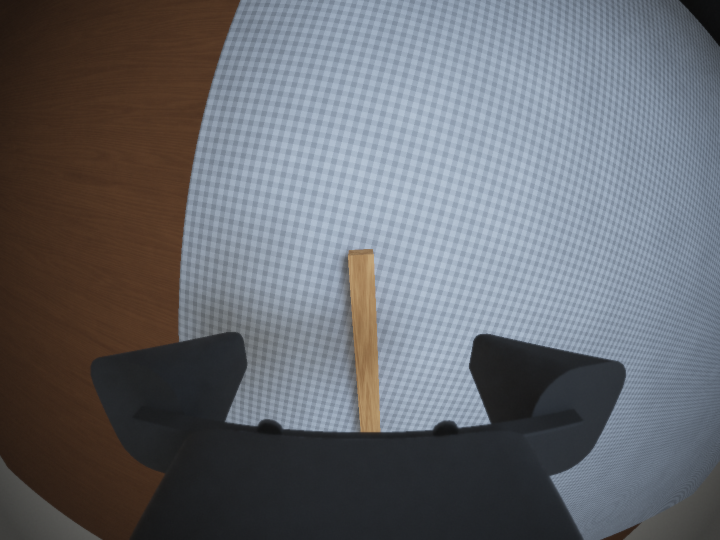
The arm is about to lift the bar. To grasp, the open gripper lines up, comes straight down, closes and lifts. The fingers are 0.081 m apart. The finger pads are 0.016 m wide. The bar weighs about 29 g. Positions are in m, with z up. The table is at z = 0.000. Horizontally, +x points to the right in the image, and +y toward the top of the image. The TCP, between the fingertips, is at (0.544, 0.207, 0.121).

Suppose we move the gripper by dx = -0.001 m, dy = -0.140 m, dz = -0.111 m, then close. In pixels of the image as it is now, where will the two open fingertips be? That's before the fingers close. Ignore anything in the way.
(311, 424) and (404, 424)

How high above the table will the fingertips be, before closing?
0.010 m

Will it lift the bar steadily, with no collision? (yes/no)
yes
